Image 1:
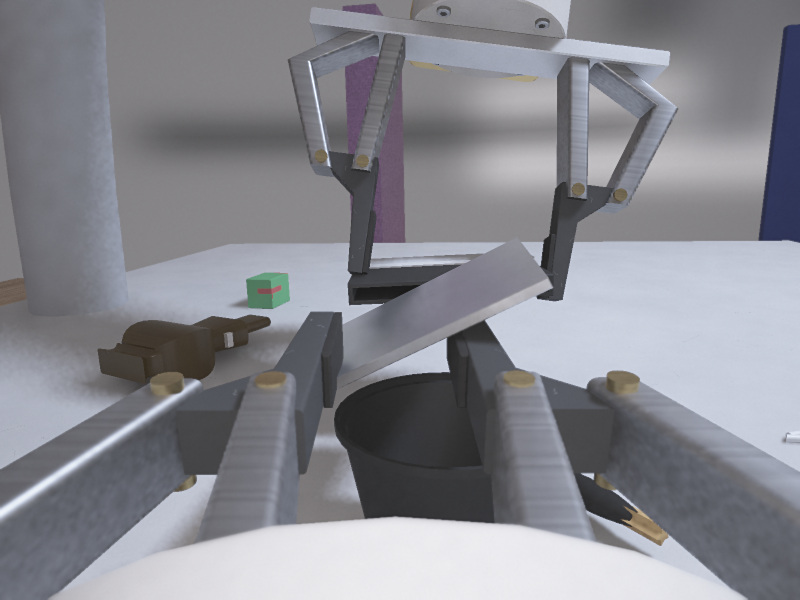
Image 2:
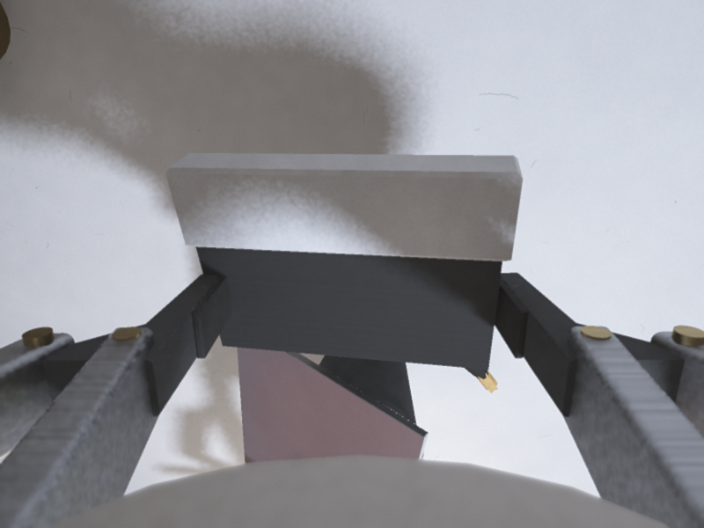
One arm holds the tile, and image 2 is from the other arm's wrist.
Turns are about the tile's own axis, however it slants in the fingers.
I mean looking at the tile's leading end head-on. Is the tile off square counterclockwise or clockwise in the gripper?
clockwise
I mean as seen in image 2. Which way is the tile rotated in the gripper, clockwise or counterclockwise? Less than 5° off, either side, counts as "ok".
clockwise
